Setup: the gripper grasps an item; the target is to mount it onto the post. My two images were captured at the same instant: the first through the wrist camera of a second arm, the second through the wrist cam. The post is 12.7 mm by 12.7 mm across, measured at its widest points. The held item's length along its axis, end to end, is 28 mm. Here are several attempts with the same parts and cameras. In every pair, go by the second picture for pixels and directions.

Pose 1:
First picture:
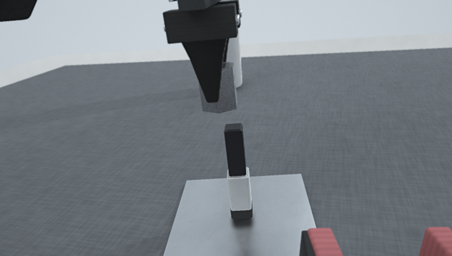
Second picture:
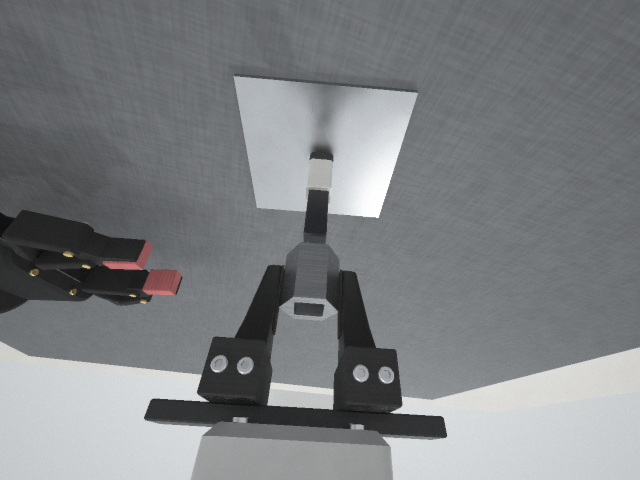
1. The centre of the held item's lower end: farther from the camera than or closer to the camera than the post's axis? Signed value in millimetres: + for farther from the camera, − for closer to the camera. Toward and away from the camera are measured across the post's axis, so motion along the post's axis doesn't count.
-7
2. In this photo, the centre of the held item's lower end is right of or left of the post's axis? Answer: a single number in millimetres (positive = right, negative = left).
0
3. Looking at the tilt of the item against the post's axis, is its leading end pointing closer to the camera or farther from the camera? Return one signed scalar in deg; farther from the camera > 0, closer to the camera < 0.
0
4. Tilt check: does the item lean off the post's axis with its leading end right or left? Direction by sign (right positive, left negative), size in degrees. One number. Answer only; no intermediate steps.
0
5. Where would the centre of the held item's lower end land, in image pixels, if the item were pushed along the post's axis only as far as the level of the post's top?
[315, 233]

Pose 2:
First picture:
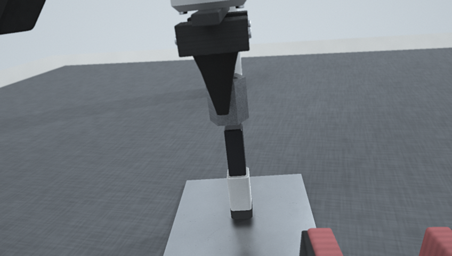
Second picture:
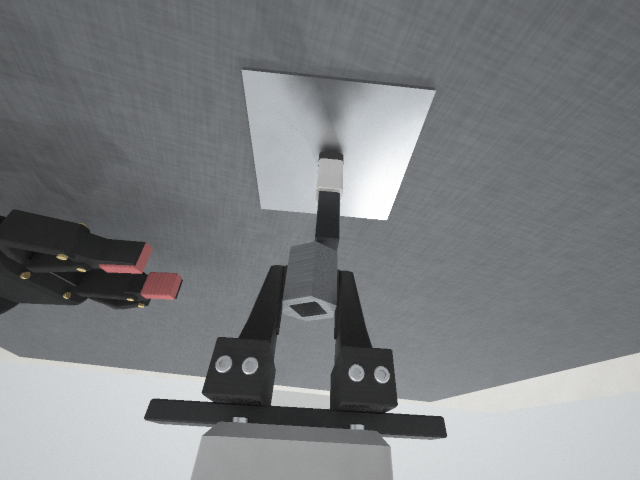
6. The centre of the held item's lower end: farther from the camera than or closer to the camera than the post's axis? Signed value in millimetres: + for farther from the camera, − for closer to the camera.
-2
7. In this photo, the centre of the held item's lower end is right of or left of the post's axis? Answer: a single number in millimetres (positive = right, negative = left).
-6
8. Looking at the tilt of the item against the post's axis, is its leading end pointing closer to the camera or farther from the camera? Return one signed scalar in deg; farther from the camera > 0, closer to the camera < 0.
0
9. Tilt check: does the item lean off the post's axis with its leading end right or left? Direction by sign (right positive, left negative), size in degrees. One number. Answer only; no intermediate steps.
0
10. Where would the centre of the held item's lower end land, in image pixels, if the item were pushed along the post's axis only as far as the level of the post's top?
[314, 243]

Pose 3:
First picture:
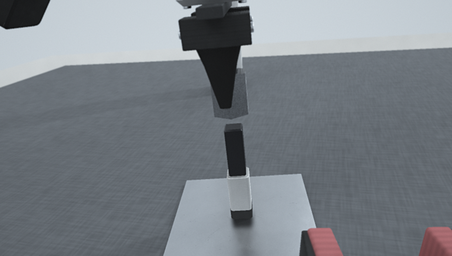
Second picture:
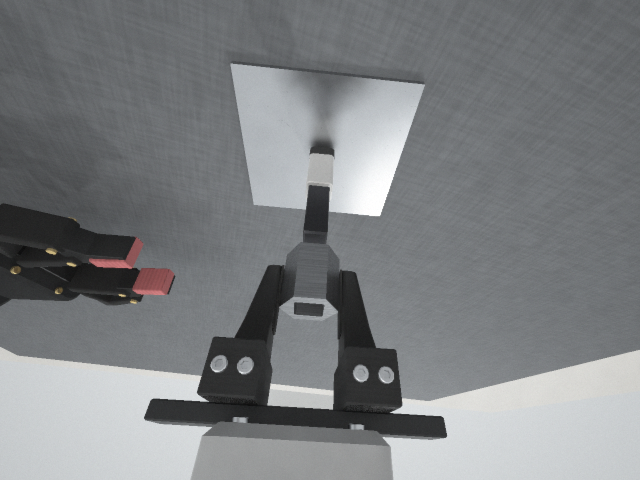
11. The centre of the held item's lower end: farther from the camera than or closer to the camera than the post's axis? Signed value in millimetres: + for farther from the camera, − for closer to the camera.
0
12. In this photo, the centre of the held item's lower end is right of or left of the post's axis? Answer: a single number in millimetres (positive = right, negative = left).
0
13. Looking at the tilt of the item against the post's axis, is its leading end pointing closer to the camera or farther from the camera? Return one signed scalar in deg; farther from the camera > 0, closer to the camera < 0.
0
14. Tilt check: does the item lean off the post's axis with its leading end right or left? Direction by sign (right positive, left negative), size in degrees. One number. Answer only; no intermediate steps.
0
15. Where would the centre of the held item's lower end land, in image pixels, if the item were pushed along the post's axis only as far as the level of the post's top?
[314, 240]

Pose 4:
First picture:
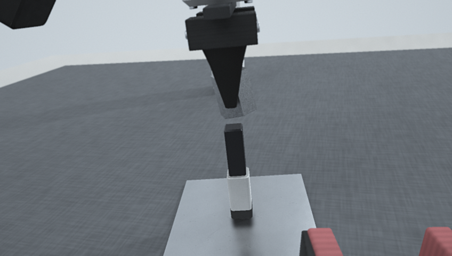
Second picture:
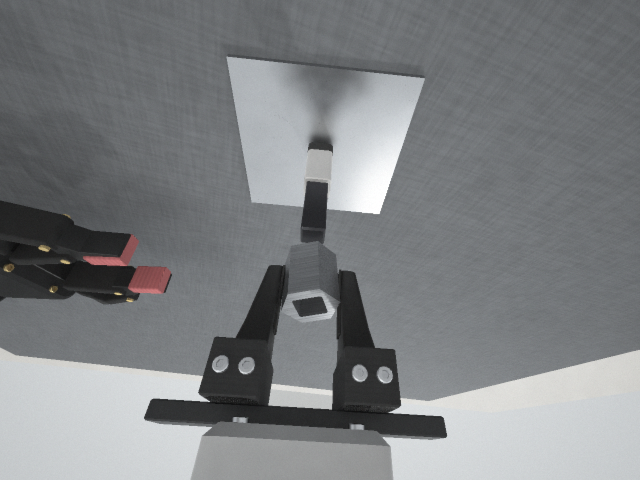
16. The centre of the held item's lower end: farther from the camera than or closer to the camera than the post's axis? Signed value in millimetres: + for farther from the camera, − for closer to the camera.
5
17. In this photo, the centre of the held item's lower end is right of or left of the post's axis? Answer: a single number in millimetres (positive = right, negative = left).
0
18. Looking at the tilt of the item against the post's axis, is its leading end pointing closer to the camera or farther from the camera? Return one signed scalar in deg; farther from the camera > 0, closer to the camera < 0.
9
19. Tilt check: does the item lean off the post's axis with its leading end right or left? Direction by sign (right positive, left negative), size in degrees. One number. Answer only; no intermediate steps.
-4
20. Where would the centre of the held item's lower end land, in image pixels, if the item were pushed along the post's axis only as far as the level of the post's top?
[311, 242]

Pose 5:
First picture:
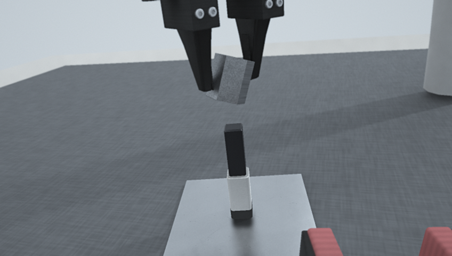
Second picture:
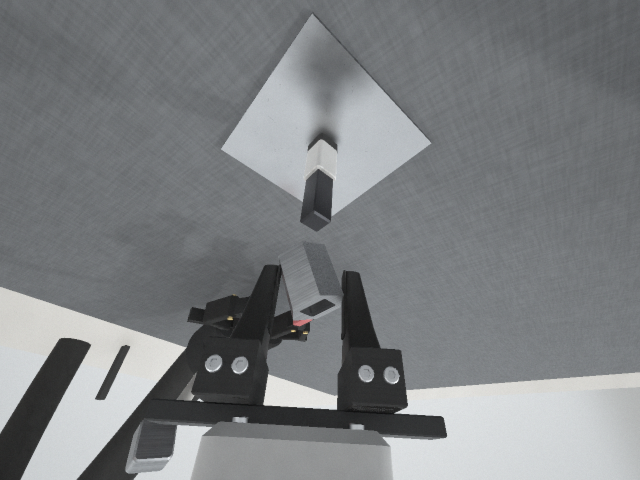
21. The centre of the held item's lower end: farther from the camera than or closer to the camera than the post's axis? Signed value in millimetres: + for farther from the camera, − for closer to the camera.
2
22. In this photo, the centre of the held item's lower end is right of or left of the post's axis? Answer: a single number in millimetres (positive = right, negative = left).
-5
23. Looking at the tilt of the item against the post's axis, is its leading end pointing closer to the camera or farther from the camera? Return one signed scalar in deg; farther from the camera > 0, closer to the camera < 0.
-1
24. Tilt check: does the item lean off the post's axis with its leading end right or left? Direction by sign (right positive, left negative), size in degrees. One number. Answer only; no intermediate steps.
-21
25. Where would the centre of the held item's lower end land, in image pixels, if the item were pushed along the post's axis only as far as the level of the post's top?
[305, 224]

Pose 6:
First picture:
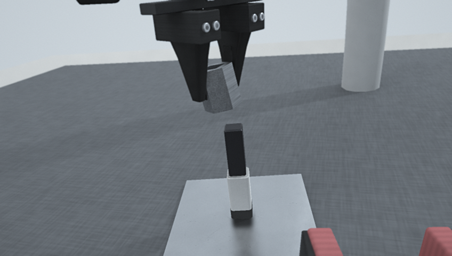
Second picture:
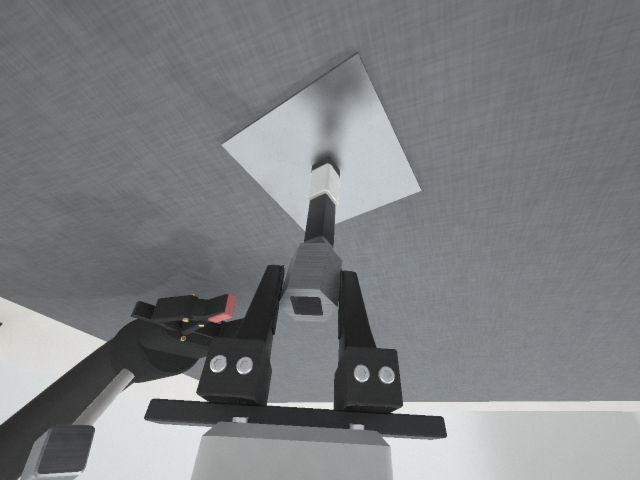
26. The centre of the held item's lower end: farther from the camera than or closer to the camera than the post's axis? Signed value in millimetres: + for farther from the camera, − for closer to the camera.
-7
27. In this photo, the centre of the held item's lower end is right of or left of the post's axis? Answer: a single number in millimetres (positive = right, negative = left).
-1
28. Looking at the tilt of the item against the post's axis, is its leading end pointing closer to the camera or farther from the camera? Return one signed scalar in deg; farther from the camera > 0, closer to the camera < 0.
8
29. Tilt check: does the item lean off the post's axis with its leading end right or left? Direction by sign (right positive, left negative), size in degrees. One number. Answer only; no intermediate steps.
4
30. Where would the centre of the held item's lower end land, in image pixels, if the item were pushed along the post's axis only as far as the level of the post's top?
[318, 238]
